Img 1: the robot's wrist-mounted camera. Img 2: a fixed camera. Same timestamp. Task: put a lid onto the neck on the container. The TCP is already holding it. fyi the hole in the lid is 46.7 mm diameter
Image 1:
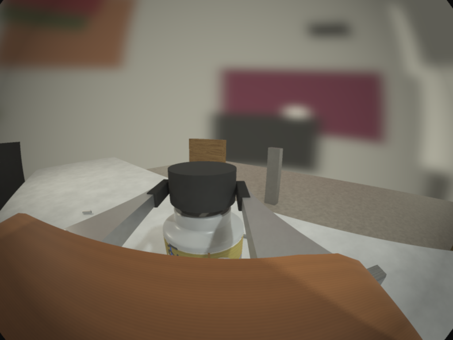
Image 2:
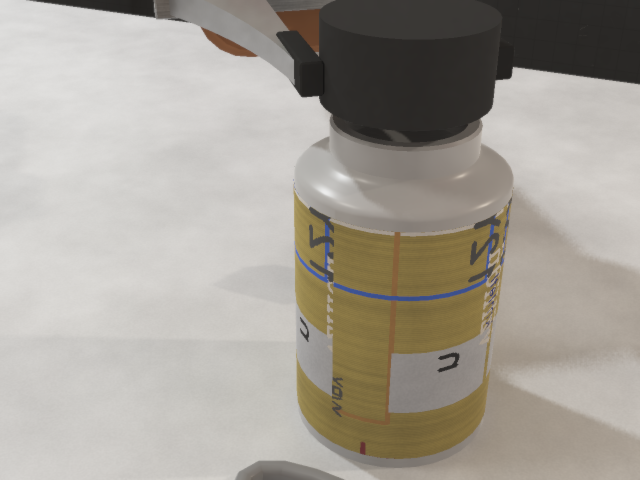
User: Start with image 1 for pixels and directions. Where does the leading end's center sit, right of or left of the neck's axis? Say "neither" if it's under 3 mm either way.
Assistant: neither
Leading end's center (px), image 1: (202, 198)
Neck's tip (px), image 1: (202, 205)
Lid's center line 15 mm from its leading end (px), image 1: (202, 179)
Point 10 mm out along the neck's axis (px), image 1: (201, 193)
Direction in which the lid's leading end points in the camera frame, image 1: [-0.02, 0.98, 0.21]
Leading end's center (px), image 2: (405, 98)
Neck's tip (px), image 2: (405, 117)
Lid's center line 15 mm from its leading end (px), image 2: (408, 47)
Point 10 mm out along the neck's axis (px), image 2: (407, 85)
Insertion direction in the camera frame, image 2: [0.00, 0.87, 0.49]
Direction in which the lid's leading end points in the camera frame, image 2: [0.00, 0.87, 0.49]
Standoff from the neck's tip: 6 mm
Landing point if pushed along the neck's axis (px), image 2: (404, 117)
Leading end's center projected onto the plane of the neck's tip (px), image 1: (202, 205)
